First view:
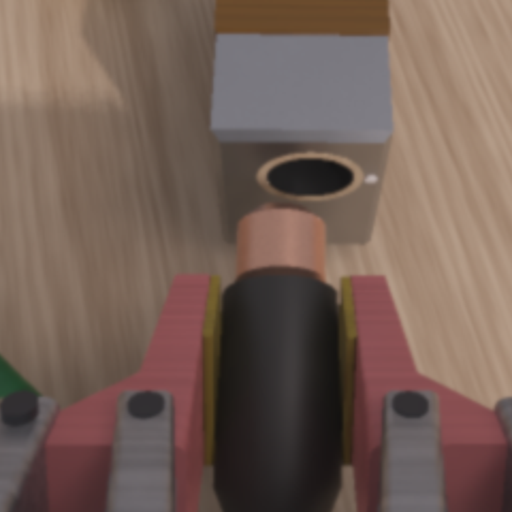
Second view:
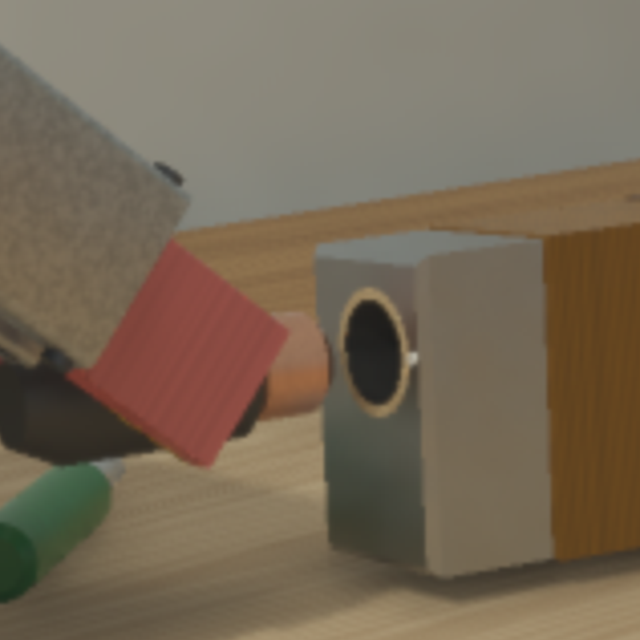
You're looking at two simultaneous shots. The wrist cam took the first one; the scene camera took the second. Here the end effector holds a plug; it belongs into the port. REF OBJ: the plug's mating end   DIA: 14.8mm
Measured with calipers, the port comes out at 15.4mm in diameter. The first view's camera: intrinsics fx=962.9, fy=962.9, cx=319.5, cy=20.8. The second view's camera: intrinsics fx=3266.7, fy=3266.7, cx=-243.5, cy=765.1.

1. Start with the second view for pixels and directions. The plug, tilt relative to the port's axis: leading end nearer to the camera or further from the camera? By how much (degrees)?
0.0°
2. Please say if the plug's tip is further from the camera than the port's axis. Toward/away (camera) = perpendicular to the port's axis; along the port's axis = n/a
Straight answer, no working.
Yes
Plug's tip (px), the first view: [281, 215]
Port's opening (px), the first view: [310, 177]
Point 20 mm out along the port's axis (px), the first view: [310, 290]
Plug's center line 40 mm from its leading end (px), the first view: [277, 470]
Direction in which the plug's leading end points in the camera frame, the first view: [-0.01, -0.82, 0.58]
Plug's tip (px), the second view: [315, 361]
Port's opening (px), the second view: [373, 352]
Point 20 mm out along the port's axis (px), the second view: [251, 370]
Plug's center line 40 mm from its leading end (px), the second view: [66, 398]
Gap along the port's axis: 6.7 mm
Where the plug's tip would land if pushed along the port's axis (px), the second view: [355, 355]
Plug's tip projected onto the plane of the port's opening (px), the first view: [282, 179]
